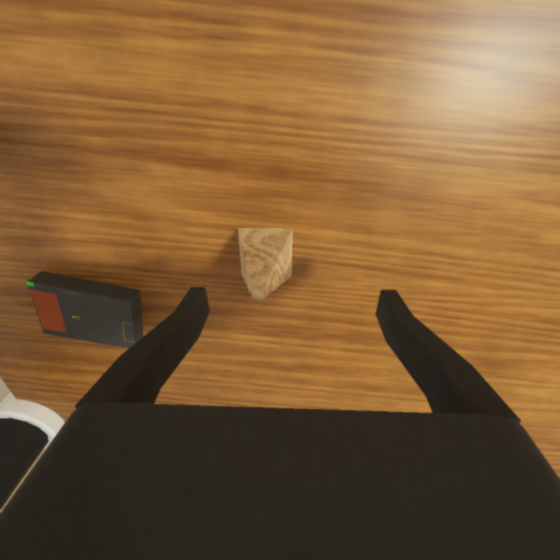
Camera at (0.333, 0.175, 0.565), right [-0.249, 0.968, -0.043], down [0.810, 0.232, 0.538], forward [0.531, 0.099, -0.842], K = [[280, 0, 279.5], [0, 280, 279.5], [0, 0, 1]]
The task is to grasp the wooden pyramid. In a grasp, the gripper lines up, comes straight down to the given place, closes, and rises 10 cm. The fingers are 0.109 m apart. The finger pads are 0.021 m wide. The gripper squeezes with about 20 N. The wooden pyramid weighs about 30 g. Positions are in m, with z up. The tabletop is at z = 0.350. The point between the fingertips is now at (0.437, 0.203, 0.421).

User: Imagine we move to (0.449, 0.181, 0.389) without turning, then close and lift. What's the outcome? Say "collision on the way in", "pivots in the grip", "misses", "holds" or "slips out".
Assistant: holds

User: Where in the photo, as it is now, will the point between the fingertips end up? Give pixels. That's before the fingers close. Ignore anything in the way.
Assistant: (259, 281)
